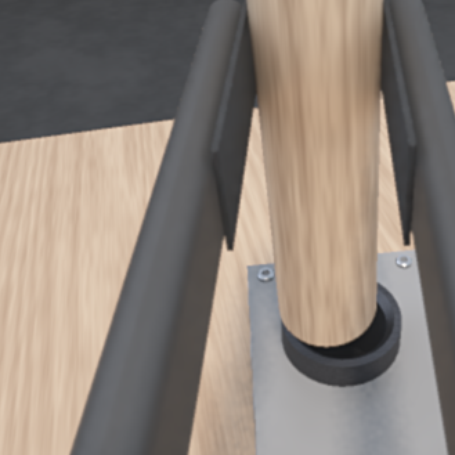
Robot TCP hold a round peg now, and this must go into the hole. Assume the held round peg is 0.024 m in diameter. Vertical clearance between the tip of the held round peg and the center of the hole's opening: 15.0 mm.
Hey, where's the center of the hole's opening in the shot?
(341, 315)

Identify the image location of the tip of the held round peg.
(327, 301)

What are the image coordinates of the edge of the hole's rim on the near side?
(340, 353)

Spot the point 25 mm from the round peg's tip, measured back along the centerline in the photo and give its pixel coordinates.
(324, 230)

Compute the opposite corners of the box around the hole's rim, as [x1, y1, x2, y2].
[296, 281, 386, 353]

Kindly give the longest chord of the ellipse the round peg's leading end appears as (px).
97

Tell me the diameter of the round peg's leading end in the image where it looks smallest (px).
83

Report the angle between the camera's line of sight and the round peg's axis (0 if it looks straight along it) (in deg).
37

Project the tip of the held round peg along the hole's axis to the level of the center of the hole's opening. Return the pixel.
(326, 345)

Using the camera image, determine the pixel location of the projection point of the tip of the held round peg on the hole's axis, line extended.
(343, 272)

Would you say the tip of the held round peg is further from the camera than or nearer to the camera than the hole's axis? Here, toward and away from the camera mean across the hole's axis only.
Nearer

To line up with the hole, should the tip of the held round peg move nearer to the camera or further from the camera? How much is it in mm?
10.1 mm further

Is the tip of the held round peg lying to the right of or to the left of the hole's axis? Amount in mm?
3.8 mm left

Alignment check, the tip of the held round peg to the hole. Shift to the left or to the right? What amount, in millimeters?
3.8 mm right

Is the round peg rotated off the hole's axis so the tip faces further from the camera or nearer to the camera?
Further

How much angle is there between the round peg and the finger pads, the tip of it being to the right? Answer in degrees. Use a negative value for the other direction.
0

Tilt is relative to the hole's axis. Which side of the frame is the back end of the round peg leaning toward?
Left

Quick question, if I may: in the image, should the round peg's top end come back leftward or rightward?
It should come back 2° rightward.
